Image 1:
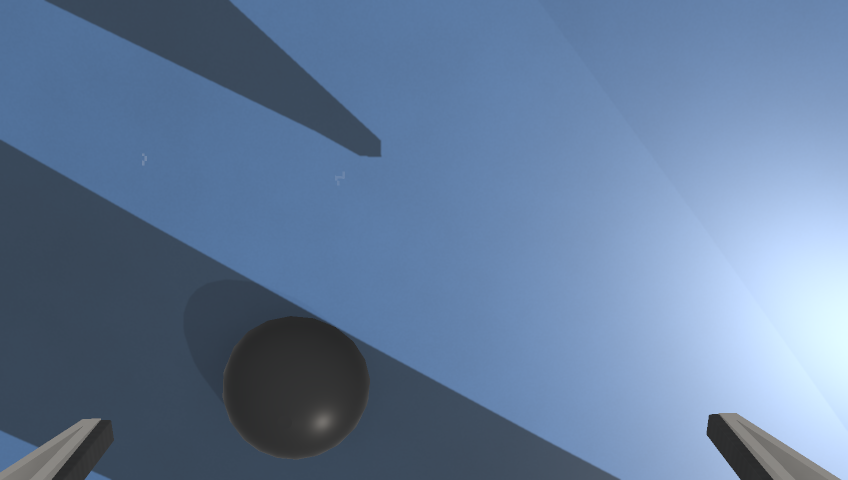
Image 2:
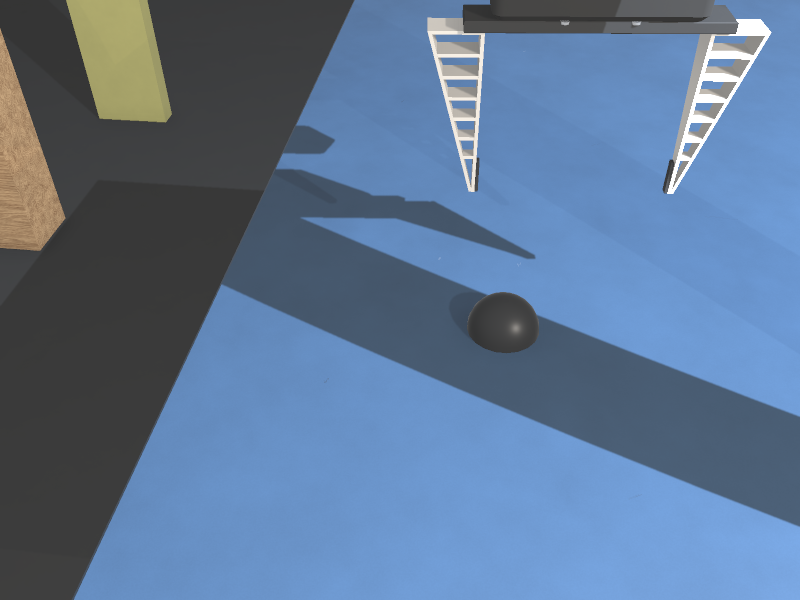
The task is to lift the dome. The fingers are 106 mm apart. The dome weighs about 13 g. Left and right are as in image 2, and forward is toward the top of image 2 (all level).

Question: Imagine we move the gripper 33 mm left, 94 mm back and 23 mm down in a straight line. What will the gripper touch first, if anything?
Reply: Nothing
